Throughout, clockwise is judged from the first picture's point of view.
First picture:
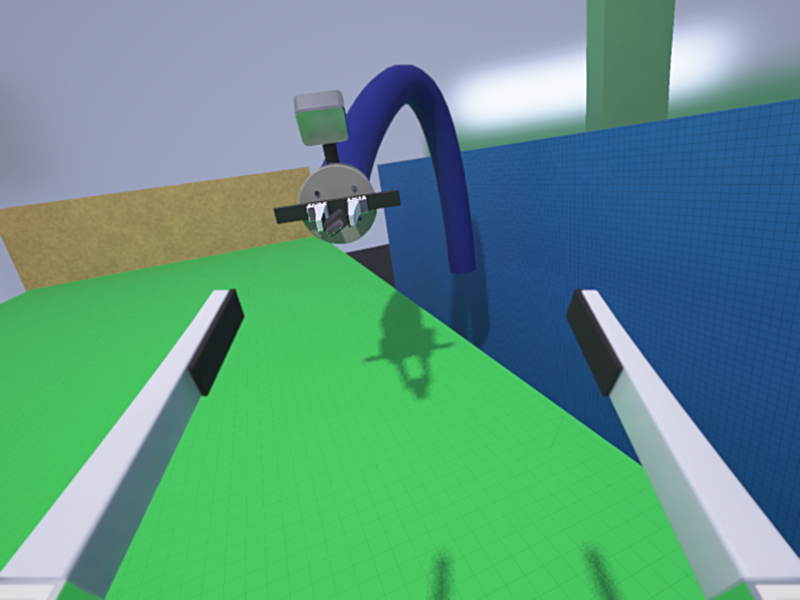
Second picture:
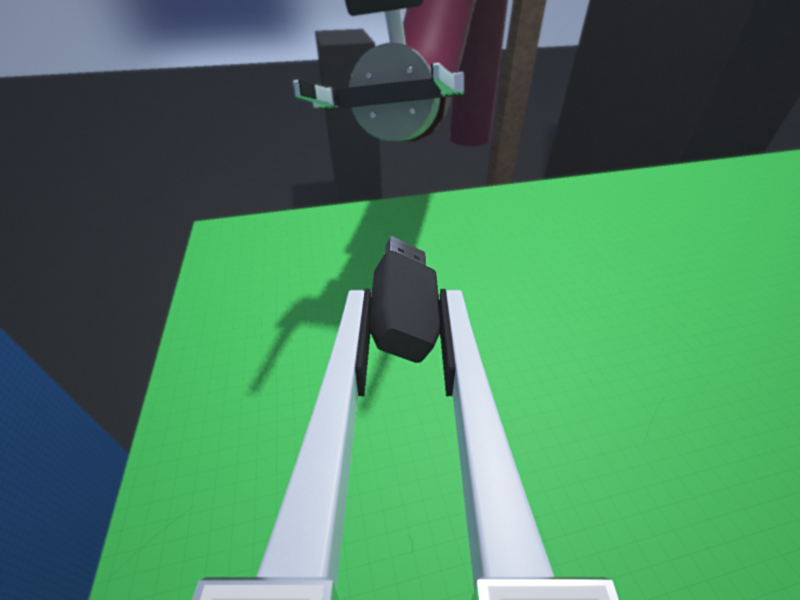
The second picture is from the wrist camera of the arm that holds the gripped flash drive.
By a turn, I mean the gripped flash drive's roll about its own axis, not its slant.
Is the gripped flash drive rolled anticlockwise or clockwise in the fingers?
anticlockwise
